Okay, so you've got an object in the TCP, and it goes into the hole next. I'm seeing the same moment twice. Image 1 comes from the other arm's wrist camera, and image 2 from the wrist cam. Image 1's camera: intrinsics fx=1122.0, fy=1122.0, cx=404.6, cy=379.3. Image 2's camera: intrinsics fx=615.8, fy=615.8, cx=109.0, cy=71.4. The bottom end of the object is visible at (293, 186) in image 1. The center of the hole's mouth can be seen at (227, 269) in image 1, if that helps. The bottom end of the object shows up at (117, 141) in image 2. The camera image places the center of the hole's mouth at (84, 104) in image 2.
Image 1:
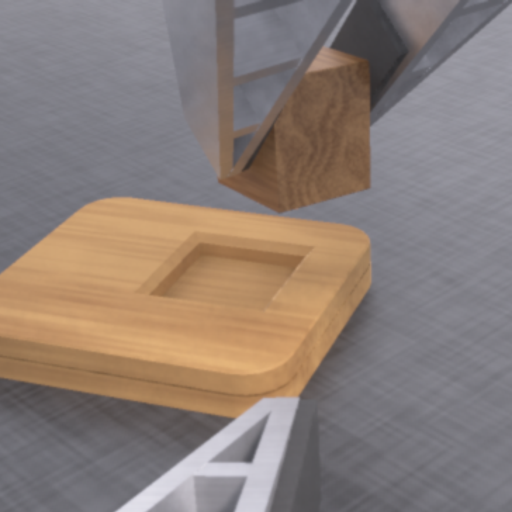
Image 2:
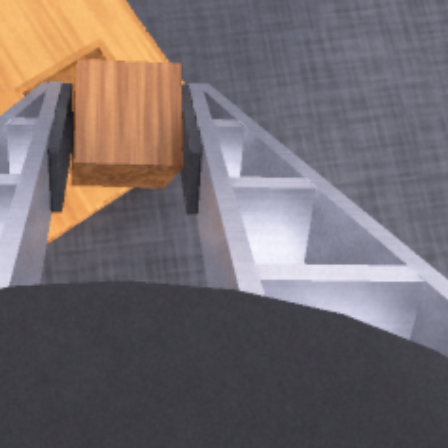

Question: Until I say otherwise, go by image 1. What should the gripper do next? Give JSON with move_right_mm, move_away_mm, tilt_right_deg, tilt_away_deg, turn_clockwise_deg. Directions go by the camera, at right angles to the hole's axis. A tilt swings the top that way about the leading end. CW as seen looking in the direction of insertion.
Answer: {"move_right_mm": -13.7, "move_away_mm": 7.0, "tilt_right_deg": -2, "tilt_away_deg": -4, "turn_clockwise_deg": -34}
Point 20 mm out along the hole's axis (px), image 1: (216, 172)
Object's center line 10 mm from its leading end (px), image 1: (291, 131)
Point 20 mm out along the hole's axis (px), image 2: (81, 81)
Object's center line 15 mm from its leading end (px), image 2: (124, 122)
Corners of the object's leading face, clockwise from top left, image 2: (73, 96), (162, 99), (163, 188), (70, 185)
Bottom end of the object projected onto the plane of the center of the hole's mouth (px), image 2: (116, 156)
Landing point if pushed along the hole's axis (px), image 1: (300, 280)
